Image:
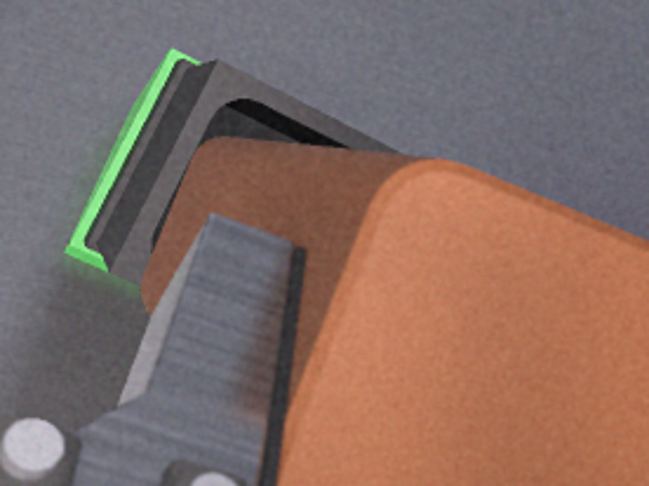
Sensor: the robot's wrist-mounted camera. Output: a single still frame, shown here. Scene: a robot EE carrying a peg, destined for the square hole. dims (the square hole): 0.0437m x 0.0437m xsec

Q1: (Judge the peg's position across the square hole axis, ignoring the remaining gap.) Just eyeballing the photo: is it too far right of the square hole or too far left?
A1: It's too far left.
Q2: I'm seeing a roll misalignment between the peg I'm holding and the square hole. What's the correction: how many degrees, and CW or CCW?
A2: 4.5° CW
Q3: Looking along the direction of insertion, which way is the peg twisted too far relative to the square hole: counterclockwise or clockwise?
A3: counterclockwise
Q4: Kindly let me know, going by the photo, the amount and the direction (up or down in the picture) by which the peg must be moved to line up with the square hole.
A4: Up, 6.8 mm
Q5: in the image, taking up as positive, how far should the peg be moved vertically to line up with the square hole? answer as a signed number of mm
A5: +6.8 mm
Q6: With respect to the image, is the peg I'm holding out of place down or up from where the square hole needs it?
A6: down
